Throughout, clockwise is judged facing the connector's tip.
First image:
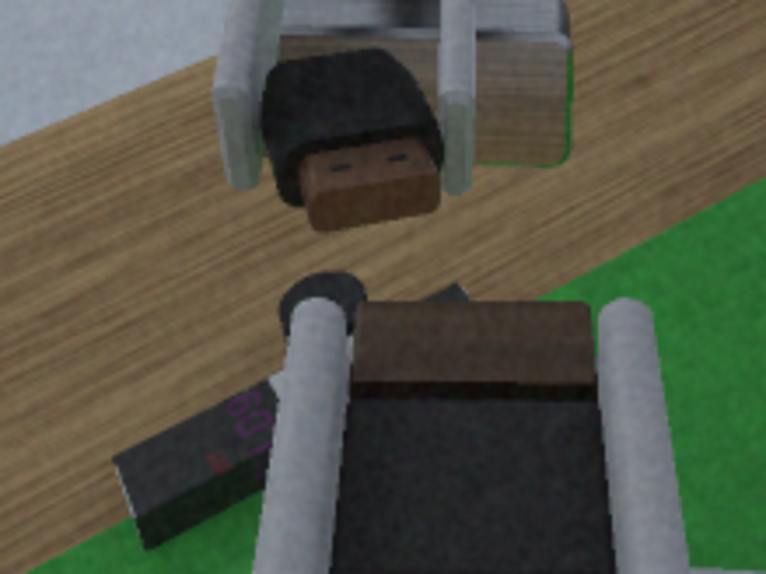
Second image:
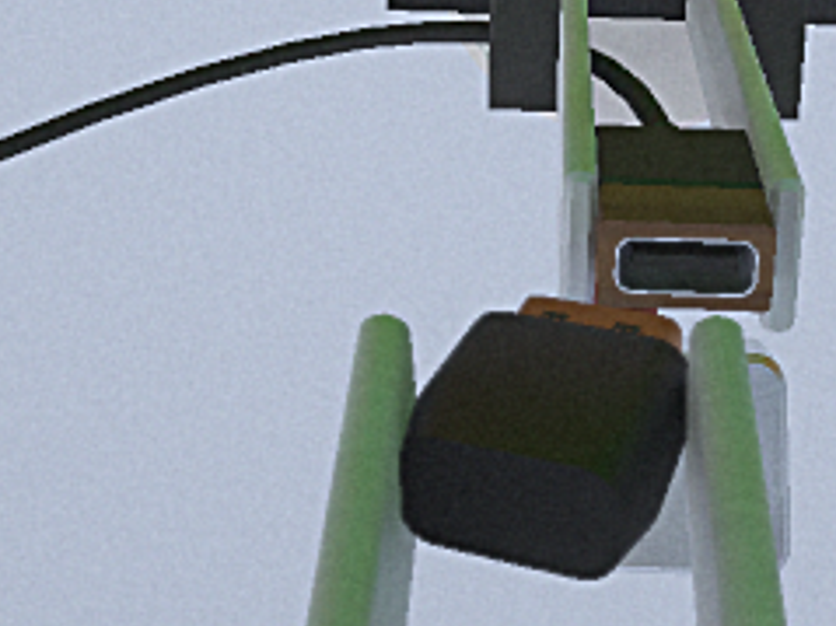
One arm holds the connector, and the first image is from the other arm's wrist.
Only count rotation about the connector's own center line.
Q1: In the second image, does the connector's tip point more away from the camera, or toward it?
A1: Away
